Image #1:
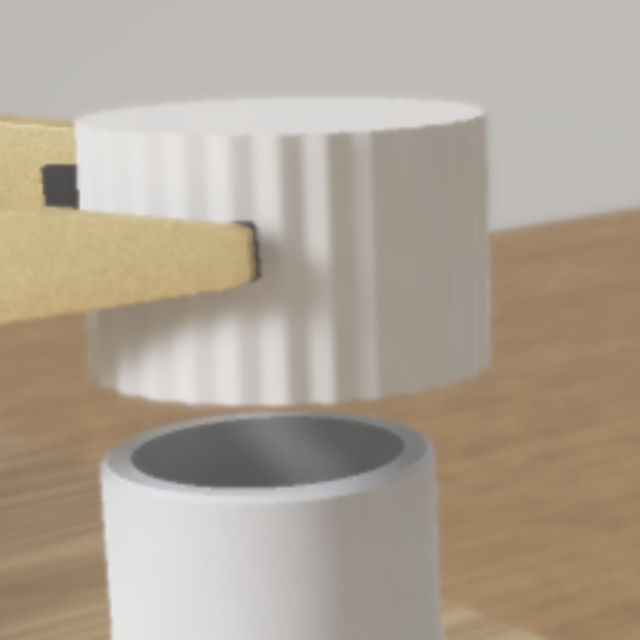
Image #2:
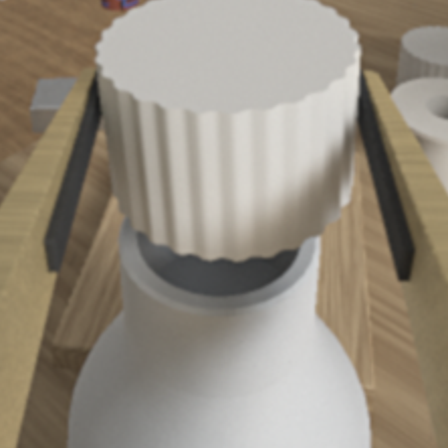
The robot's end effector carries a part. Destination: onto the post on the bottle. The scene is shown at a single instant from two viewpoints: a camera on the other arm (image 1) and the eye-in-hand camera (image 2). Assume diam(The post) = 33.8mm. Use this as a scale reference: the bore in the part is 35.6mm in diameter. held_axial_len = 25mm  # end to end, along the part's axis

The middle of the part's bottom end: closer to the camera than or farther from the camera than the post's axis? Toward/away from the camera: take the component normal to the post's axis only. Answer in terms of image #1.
Closer
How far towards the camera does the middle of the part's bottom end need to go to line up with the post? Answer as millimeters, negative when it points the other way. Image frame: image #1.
-3.0
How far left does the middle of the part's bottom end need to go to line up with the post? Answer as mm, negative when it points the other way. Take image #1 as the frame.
+2.8
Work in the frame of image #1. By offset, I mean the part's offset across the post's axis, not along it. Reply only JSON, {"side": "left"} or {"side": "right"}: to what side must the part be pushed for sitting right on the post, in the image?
{"side": "left"}
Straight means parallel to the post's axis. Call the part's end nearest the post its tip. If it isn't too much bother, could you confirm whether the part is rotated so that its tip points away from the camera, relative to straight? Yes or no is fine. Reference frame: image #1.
No
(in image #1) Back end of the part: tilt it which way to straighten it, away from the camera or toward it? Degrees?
Toward the camera, 2°
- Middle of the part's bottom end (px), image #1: [291, 364]
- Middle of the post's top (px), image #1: [268, 450]
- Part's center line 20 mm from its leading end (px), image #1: [284, 163]
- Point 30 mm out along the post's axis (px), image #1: [252, 156]
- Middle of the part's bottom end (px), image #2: [231, 170]
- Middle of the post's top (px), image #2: [218, 230]
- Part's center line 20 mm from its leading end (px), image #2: [227, 66]
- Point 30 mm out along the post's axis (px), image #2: [219, 76]
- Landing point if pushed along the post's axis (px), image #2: [231, 215]
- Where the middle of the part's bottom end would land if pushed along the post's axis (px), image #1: [296, 457]
